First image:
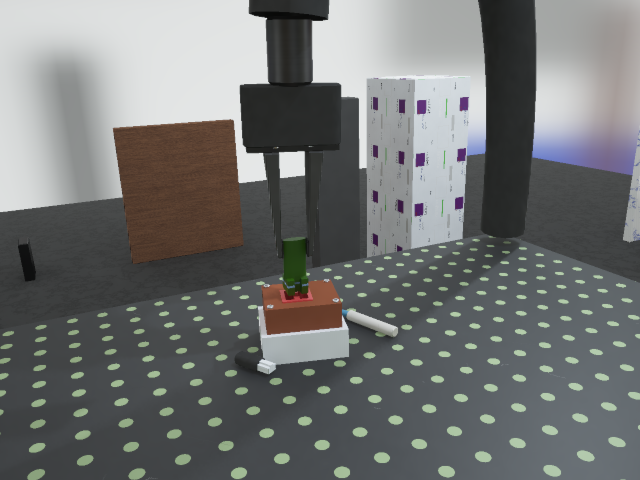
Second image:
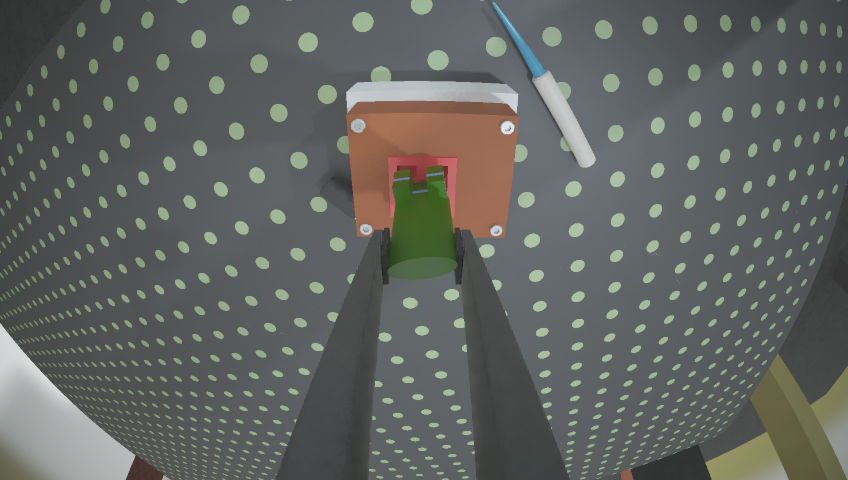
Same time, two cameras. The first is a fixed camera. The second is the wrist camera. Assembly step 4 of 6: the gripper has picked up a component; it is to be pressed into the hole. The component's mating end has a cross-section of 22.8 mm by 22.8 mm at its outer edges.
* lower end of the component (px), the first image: [295, 290]
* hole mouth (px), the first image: [296, 294]
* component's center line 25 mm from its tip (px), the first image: [295, 269]
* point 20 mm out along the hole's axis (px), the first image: [295, 277]
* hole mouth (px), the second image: [422, 188]
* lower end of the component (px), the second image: [422, 188]
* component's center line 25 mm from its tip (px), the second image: [422, 215]
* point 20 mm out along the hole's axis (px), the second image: [421, 207]
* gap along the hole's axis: 4 mm
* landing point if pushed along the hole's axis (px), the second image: [422, 184]
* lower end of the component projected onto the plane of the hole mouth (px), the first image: [295, 293]

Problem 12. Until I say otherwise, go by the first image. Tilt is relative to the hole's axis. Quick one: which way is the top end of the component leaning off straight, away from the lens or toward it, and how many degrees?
Toward the lens, 2°

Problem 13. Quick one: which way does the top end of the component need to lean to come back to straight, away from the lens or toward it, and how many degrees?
Away from the lens, 2°

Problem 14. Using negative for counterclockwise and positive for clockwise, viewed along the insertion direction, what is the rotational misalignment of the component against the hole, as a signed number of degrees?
-9°

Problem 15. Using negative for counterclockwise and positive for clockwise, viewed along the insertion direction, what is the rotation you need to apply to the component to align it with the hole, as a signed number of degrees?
+9°

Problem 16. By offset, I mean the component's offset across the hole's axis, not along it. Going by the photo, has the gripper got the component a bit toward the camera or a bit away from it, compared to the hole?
A bit away from the camera, 2 mm.

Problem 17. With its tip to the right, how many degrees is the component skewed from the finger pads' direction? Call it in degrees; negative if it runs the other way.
0

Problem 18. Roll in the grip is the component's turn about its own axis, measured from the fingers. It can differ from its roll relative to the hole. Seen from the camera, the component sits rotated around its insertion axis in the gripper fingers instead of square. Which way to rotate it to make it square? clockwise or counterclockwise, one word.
clockwise

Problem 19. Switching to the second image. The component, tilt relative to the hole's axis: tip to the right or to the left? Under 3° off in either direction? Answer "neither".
neither

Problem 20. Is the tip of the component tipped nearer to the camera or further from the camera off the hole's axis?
nearer
